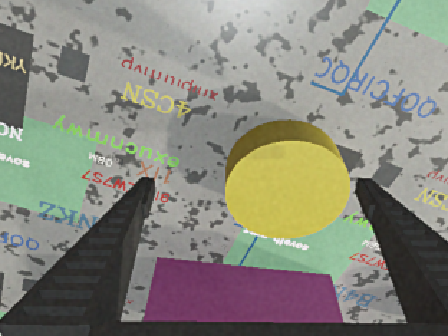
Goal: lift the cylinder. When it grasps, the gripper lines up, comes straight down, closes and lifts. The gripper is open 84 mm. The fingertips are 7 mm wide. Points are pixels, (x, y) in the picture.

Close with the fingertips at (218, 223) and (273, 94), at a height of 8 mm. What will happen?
It slips out as the fingers close.
